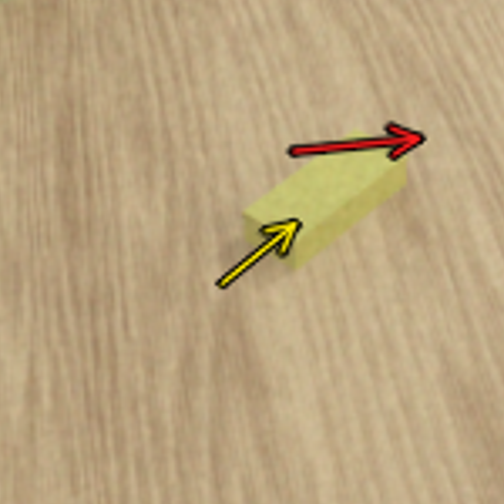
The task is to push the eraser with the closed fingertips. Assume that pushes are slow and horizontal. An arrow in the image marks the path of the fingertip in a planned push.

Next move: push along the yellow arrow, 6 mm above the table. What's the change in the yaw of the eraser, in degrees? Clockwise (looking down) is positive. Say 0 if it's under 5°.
0
